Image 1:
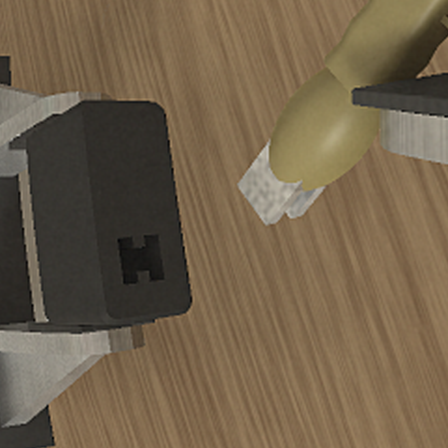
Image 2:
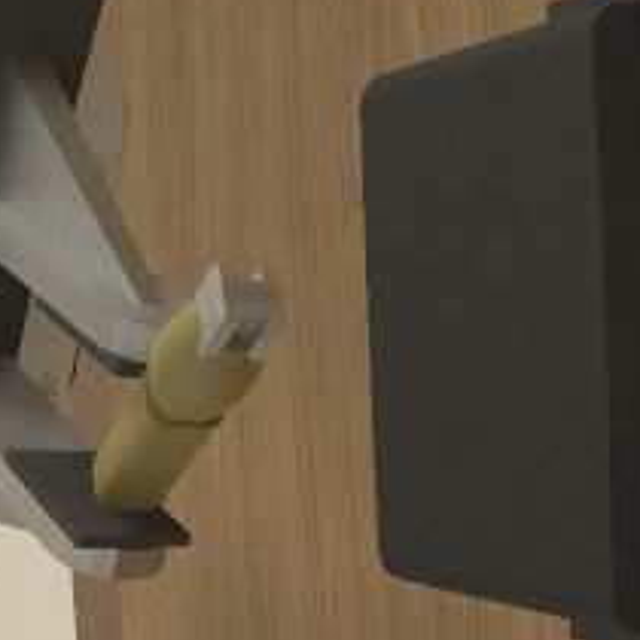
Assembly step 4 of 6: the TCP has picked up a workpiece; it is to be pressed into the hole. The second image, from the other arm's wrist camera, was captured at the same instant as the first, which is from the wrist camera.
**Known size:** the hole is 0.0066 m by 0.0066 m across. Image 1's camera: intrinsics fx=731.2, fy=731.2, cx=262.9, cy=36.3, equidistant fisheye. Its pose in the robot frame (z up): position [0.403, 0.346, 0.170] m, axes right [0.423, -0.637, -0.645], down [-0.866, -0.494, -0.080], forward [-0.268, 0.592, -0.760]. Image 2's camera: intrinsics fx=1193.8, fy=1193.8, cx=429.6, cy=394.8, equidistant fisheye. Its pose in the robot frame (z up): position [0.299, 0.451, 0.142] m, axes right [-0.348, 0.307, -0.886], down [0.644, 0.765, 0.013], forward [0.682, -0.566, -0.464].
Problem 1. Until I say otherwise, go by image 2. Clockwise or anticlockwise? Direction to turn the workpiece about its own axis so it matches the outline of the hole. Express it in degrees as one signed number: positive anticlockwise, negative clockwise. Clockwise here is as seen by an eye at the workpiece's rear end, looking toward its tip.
-8

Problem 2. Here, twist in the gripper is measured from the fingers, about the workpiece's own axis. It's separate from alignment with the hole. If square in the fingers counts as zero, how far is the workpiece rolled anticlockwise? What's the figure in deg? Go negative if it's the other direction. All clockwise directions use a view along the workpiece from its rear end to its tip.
-7

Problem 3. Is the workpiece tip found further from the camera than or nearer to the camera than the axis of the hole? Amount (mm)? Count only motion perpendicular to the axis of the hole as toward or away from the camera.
further, 0.6 mm

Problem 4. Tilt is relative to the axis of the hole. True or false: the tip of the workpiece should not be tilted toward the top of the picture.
True
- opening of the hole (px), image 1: (141, 259)
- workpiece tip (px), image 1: (268, 201)
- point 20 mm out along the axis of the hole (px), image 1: (224, 244)
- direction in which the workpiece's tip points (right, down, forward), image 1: [-0.49, 0.75, 0.44]
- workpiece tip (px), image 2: (252, 291)
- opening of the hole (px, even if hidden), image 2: (448, 214)
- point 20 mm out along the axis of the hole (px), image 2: (290, 239)
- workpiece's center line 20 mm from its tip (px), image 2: (178, 402)
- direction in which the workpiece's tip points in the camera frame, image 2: [0.47, -0.48, -0.74]
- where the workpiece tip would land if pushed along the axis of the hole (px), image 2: (462, 270)
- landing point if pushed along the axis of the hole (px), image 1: (143, 232)

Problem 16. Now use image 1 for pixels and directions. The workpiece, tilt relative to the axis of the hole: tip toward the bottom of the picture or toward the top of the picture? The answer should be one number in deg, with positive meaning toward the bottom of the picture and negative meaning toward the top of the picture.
+30

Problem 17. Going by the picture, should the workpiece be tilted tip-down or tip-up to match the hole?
tip-up
